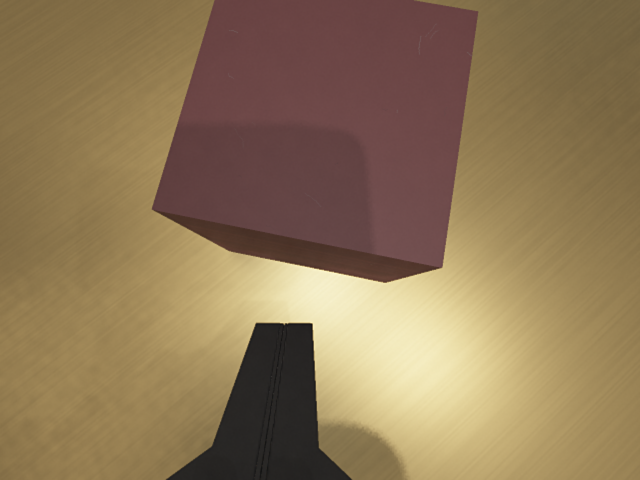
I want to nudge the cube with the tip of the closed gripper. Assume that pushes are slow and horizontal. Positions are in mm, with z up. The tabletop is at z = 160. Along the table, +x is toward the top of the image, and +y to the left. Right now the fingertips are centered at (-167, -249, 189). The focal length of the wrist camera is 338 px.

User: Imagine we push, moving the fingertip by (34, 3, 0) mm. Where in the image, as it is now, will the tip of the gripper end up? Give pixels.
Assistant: (277, 223)

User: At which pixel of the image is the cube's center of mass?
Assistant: (323, 161)

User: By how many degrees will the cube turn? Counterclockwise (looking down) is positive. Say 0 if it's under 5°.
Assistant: -7

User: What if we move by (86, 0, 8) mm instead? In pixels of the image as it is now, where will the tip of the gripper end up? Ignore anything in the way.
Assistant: (287, 53)

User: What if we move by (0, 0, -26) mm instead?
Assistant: (292, 332)

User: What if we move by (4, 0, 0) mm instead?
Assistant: (285, 326)

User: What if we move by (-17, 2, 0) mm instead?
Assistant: (275, 406)
